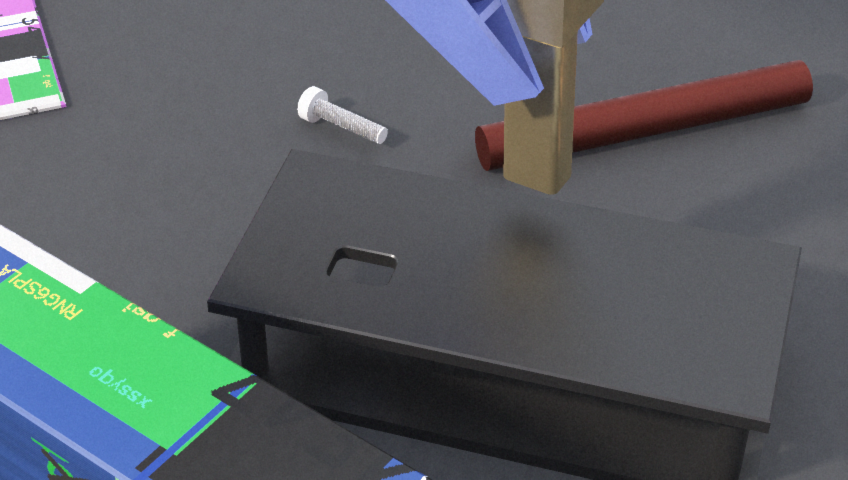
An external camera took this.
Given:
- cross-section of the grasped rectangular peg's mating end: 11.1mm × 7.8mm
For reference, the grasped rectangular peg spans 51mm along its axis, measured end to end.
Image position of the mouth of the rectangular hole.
(361, 265)

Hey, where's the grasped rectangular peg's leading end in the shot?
(537, 176)

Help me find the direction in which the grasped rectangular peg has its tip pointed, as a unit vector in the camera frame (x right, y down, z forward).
[0.03, 0.75, 0.66]

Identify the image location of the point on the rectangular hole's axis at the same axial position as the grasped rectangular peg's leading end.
(360, 235)

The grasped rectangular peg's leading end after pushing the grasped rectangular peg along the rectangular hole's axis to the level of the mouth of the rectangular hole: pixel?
(535, 206)

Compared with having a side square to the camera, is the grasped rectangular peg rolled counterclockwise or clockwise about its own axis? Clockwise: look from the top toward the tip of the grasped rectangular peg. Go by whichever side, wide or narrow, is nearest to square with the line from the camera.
clockwise

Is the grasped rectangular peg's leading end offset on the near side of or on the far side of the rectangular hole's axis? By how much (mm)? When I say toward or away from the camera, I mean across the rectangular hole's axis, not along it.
far side, 17 mm

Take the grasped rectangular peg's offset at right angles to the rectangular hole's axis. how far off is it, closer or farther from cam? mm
farther, 17 mm

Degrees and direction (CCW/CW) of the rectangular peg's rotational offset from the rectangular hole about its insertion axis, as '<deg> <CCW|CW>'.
14.4 CW

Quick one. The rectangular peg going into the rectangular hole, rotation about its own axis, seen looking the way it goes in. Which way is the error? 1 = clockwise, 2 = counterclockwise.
1

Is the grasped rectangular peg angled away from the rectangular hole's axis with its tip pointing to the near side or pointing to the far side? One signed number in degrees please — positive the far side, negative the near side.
-1.1

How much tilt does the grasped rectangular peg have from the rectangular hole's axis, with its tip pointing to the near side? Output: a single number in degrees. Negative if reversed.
1.1

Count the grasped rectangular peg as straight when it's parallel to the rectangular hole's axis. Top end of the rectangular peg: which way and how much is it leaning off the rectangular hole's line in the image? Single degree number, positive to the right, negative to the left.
-1.7°

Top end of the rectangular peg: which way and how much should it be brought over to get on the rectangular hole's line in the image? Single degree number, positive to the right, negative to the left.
1.7°
